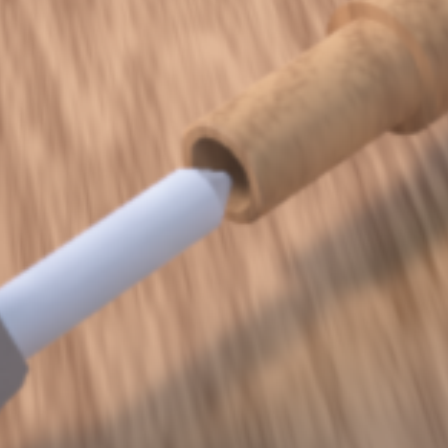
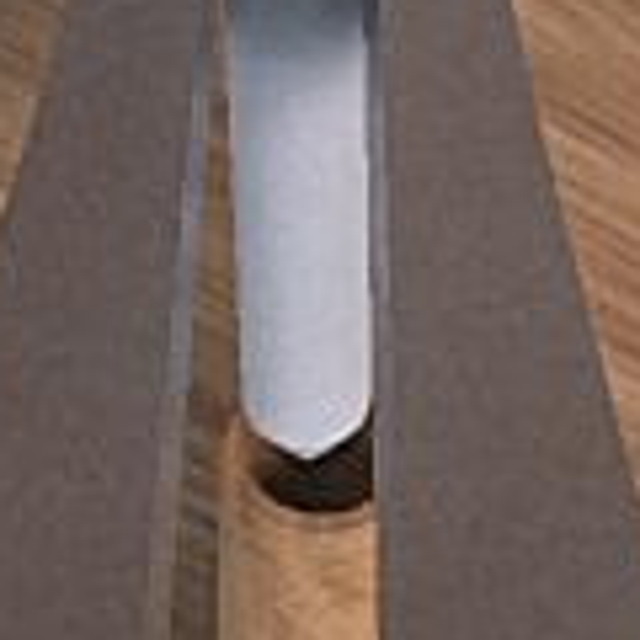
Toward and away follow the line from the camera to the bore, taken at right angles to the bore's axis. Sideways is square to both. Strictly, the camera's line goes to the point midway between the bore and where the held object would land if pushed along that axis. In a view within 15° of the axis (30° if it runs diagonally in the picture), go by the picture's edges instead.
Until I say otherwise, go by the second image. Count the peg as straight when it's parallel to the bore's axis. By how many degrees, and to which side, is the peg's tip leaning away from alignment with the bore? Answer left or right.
2 degrees, right
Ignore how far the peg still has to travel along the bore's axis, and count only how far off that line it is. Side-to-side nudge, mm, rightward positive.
0.8 mm
